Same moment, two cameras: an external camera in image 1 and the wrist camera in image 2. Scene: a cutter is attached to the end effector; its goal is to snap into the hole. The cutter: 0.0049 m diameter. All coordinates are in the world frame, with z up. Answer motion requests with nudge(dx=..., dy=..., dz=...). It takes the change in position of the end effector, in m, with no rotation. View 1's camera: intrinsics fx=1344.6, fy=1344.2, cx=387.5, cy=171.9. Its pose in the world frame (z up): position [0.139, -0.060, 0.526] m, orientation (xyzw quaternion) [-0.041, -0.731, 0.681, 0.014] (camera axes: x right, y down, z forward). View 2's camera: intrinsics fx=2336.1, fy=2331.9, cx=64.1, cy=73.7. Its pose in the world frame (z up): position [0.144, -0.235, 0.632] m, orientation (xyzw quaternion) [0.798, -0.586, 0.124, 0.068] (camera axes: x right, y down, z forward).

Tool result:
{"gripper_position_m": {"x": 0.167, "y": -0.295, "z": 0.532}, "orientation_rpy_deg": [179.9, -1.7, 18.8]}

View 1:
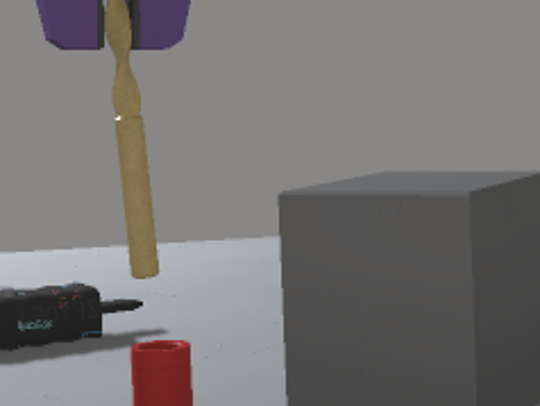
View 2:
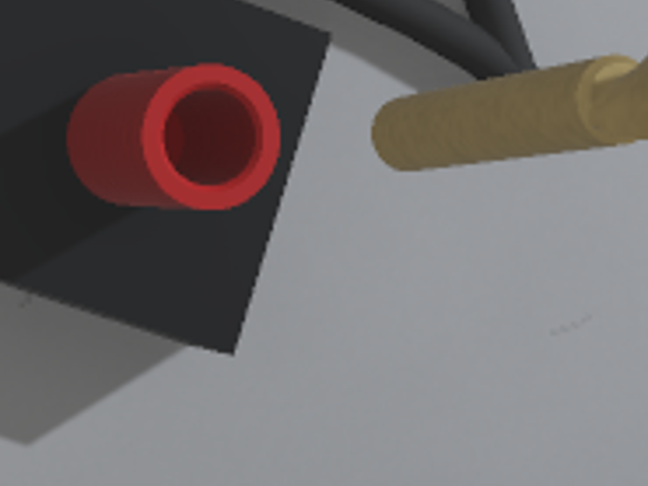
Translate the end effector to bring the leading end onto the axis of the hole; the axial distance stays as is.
nudge(dx=-0.003, dy=0.009, dz=0.000)
